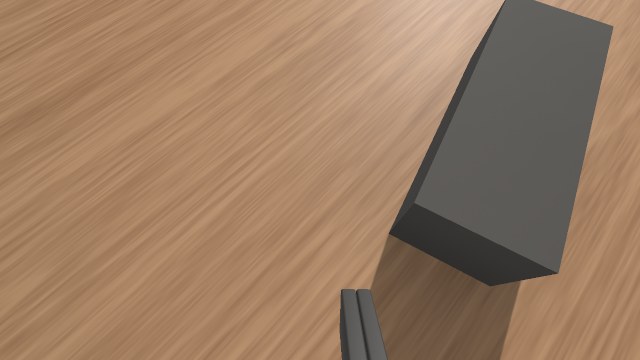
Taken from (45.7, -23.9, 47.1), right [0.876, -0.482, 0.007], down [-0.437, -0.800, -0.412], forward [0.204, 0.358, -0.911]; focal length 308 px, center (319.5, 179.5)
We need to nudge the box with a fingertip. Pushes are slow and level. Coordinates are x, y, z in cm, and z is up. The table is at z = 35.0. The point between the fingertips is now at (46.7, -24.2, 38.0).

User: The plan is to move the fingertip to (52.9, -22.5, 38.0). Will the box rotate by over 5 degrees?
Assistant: No.
